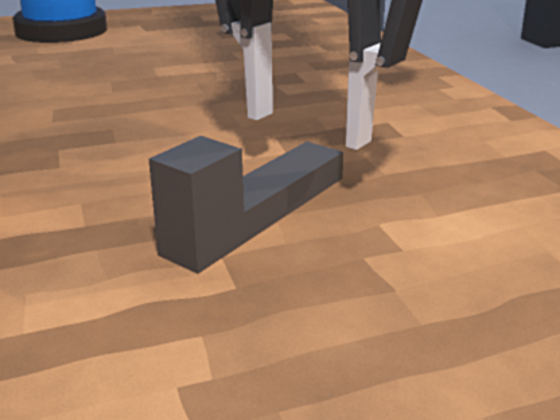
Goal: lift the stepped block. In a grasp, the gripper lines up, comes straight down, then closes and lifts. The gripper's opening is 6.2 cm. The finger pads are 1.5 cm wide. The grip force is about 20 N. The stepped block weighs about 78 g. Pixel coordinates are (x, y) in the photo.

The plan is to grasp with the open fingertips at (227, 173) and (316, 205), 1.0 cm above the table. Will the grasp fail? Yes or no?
No
